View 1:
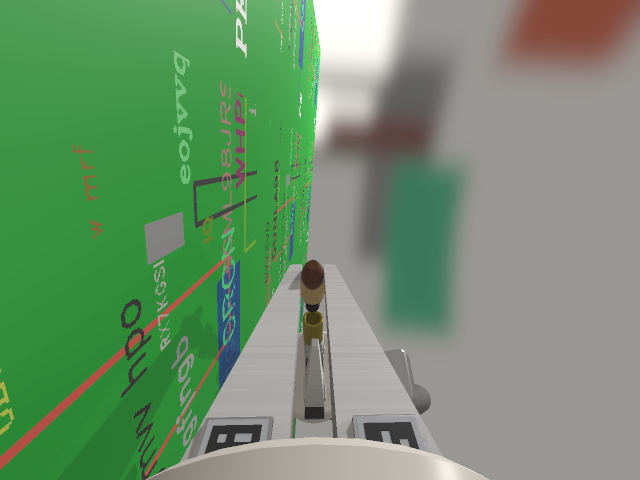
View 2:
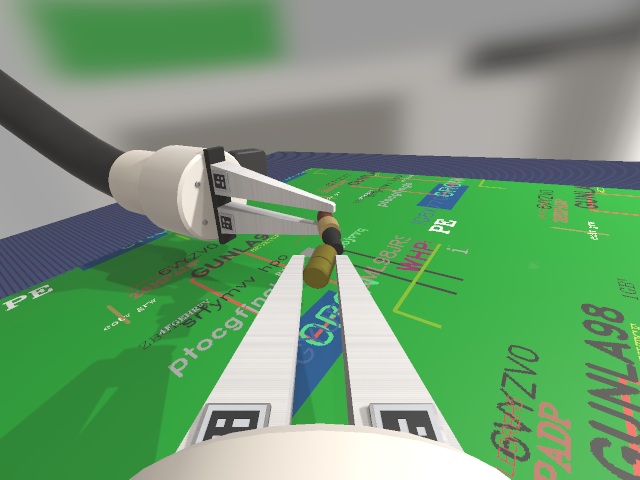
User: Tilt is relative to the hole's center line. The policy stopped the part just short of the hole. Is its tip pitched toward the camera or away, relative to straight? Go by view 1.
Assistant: Its tip is pitched away from the camera.
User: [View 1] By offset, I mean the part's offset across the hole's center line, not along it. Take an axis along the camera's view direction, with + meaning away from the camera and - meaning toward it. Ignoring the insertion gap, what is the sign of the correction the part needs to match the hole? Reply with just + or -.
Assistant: -
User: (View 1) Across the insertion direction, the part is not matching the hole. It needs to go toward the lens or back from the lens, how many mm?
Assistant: Toward the lens, 4.8 mm.
